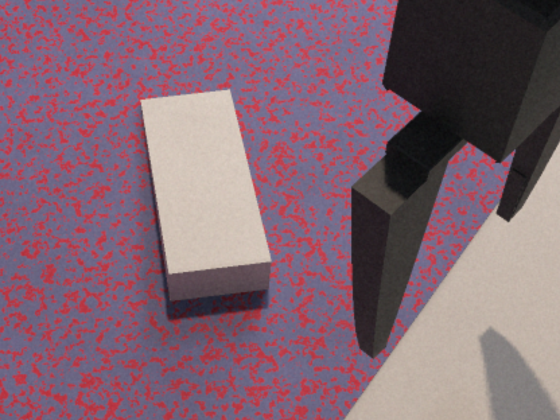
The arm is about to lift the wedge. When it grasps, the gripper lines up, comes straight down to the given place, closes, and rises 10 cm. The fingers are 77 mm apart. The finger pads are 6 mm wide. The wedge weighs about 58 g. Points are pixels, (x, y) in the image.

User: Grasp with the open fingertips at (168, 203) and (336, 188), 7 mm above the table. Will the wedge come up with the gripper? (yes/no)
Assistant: no
